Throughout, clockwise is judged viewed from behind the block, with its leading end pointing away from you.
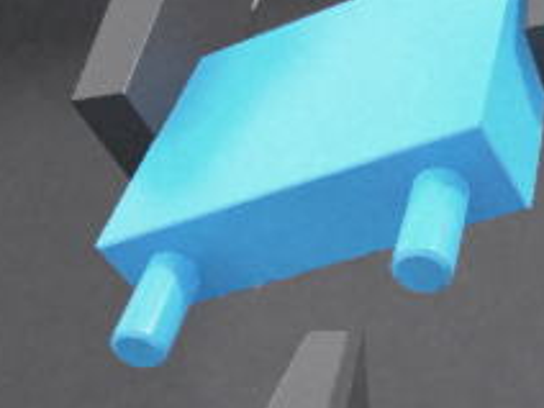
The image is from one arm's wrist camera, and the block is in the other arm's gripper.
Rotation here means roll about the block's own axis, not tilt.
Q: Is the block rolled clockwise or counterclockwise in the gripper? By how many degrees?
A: 11° clockwise
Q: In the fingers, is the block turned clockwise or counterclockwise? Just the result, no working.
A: Clockwise
